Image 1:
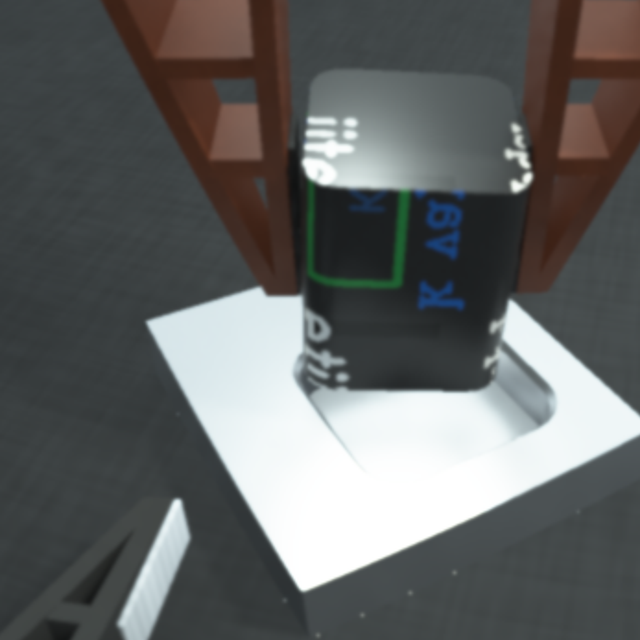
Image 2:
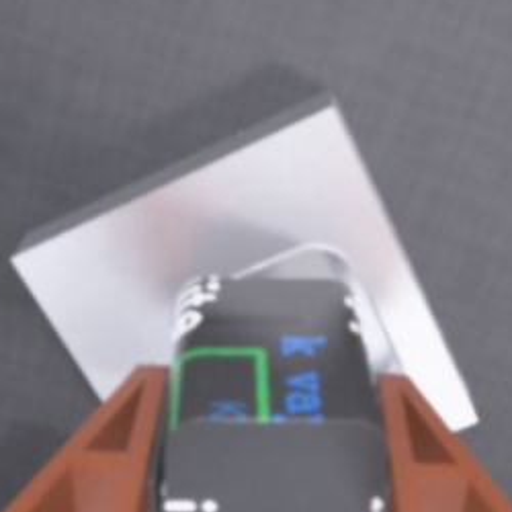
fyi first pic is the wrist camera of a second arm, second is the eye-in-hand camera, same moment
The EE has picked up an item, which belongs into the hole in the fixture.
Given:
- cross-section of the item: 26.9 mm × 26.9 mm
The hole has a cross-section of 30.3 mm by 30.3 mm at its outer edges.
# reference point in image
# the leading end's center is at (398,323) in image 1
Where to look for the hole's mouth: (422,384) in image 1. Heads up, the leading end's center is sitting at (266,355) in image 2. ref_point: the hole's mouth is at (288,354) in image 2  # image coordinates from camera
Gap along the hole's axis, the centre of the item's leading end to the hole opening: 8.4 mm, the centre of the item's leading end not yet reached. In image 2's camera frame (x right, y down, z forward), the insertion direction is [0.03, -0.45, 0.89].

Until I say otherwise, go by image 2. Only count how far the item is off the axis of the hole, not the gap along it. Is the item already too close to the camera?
Yes

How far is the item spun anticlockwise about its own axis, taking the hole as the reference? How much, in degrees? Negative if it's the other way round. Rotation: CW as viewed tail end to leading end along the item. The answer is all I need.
-28

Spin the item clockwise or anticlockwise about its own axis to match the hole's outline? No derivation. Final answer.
anticlockwise

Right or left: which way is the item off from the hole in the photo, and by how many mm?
Left, 3.4 mm

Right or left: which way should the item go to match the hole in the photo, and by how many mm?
Right, 3.4 mm

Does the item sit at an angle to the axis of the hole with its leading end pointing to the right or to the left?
left

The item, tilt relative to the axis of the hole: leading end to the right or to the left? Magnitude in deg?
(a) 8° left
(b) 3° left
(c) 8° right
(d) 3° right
b

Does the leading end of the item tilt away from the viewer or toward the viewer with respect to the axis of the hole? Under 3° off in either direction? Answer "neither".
toward
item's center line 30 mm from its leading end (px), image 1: (412,151)
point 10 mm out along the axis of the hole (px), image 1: (423,332)
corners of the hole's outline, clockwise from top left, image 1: (285,358), (455,299), (568,409), (383,490)
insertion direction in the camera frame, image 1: [-0.06, 0.88, 0.47]
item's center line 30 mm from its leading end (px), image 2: (273,485)
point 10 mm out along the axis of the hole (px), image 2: (287,385)
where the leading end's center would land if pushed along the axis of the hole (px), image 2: (267,330)
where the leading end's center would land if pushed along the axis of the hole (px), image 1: (398,366)
